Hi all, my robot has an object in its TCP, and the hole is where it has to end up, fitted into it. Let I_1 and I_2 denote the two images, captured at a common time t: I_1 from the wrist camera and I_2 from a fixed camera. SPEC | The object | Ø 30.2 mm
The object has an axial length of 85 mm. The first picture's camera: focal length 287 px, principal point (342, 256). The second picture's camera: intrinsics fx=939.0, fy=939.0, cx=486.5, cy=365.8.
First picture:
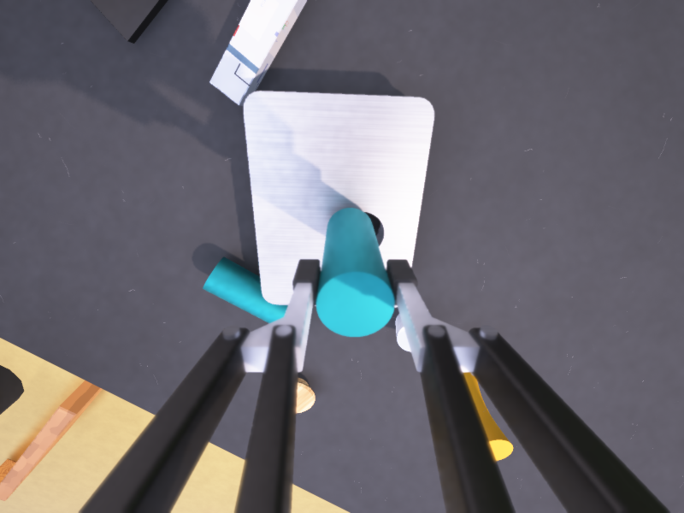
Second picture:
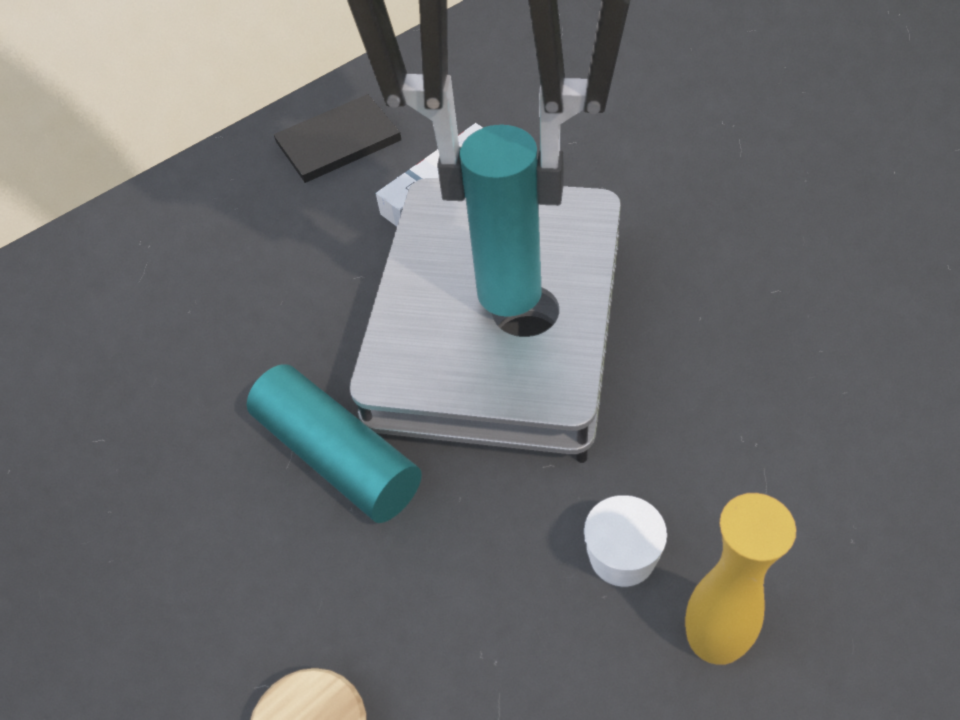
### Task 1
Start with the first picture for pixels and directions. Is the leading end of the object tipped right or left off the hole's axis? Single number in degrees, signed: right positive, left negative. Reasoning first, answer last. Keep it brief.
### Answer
Leading end at (349, 230)
50 mm back along its center line: (352, 264)
If it were straight, that would be at (352, 264)
The difference has a component of 0.0 px right
At about 2.01 px/mm, that's 0.0 / 2.01 = 0.0 mm
Its rear end leans asin(0.0 / 50) = 0° that way
Final answer: 0
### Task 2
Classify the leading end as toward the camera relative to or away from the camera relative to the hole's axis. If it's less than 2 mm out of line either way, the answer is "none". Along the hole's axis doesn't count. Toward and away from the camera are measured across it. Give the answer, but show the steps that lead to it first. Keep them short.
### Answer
The first picture: leading end at (349, 230), hole at (361, 234)
The second picture: leading end at (509, 291), hole at (525, 310)
Let g be the gap along the axis, d the offset away from the first picture's camera, and s the offset to the right in the first picture
s ≈ -7.2 mm
In the first picture it looks -3.8 mm out along the axis: 0.36 g + 0.93 d + 0.05 s = -3.8
In the second picture it looks 9.3 mm out along the axis: 0.63 g - 0.78 d - 0.01 s = 9.3
Solving: g = 6.8 mm, d = -6.3 mm
Final answer: toward
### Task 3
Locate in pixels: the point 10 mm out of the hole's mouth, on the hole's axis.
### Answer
(362, 239)
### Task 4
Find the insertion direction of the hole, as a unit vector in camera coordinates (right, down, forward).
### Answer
[0.00, -0.43, 0.90]
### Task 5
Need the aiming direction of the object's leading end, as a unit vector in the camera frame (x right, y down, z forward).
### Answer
[0.00, -0.43, 0.90]
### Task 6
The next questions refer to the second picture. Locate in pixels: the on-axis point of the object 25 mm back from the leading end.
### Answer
(506, 254)
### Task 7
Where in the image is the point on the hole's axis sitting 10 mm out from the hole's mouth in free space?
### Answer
(524, 296)
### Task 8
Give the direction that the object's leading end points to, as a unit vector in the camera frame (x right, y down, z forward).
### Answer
[0.07, 0.58, 0.81]
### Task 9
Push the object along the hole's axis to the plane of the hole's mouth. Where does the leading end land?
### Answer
(509, 300)
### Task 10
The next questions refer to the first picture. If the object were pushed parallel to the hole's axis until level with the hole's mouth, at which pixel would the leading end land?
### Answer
(349, 226)
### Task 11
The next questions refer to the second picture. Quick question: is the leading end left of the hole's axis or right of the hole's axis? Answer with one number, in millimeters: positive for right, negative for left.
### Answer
-7.0
